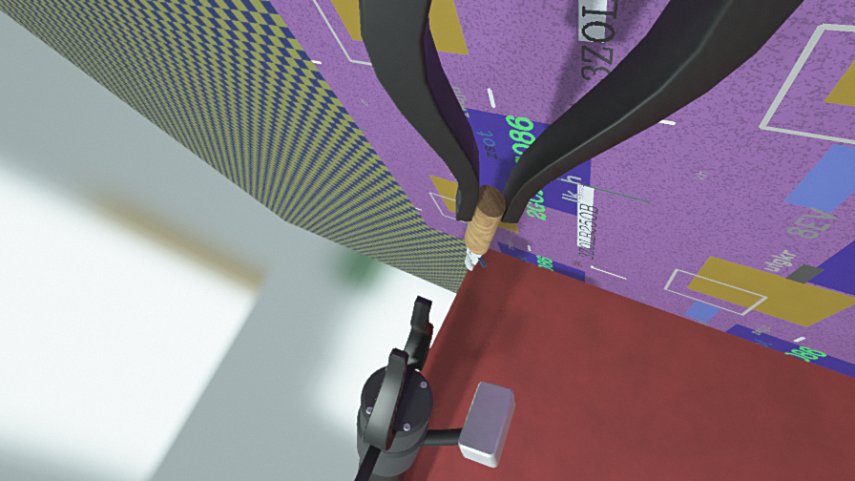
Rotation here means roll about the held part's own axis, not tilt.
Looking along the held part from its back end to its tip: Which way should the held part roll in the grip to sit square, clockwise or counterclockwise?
Clockwise

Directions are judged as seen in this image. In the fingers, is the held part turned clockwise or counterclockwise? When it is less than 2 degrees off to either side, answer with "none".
Counterclockwise

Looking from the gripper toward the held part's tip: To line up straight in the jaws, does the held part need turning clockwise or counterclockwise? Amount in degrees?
29 degrees clockwise
